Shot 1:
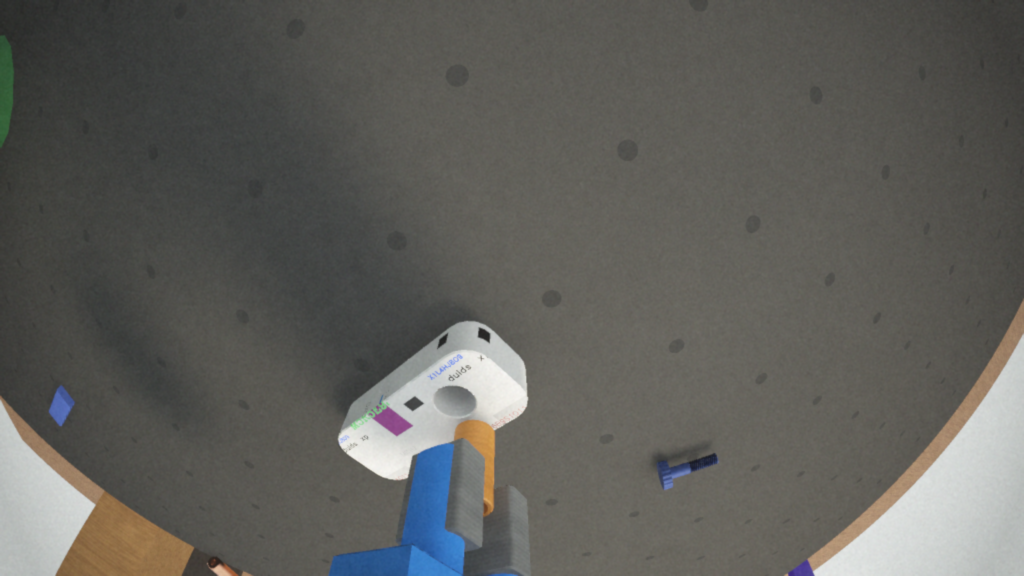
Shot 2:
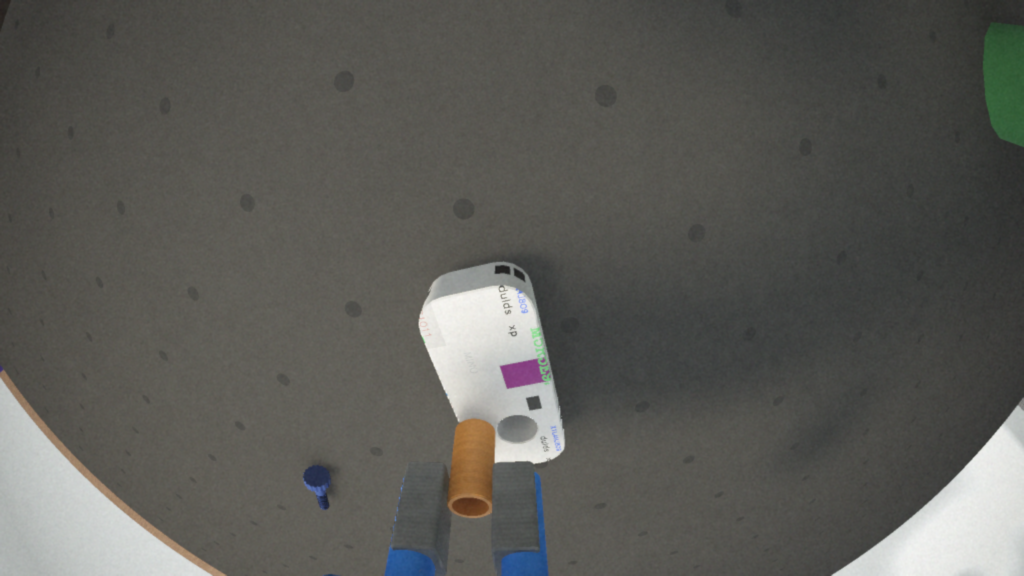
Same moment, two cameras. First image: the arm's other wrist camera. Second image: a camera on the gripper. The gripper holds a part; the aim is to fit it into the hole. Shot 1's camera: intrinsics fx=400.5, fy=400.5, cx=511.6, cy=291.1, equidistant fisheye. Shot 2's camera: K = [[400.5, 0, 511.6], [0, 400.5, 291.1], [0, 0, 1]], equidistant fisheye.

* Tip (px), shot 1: (474, 433)
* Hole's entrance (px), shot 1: (454, 402)
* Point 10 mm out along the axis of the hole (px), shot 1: (451, 427)
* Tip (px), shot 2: (475, 432)
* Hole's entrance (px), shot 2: (517, 430)
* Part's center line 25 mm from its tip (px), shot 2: (470, 502)
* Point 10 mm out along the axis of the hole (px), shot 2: (518, 455)
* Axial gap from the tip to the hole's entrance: 1.5 mm
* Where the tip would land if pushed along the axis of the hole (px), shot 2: (475, 428)
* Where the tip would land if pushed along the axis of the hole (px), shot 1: (474, 429)
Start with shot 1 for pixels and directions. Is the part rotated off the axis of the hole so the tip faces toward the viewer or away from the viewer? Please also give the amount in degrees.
0.0°
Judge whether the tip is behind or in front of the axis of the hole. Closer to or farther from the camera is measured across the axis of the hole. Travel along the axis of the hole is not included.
Behind
